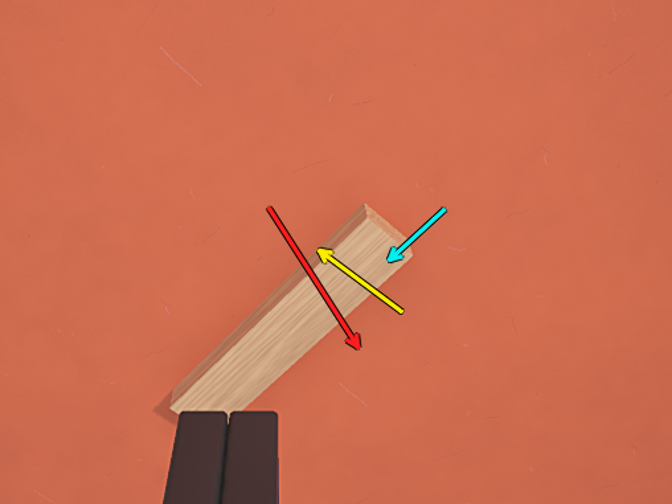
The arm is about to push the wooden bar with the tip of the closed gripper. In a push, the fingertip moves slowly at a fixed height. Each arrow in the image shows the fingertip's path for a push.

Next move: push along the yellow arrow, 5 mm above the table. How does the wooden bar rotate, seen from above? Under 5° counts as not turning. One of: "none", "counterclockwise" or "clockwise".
counterclockwise
